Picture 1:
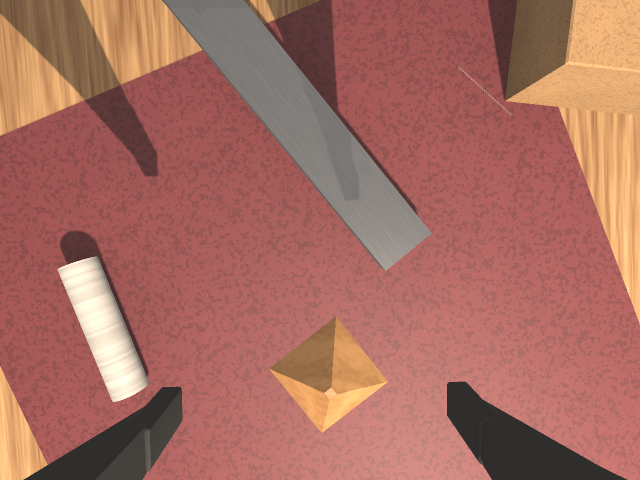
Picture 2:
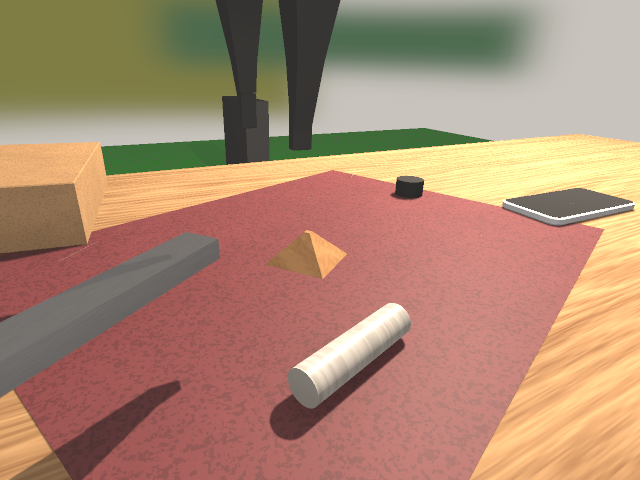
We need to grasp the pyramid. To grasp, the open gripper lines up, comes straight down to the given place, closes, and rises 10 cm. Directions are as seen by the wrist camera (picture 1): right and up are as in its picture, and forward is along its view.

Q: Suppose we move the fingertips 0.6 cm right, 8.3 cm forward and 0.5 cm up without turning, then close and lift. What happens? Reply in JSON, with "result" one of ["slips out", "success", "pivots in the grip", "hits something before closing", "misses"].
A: {"result": "misses"}
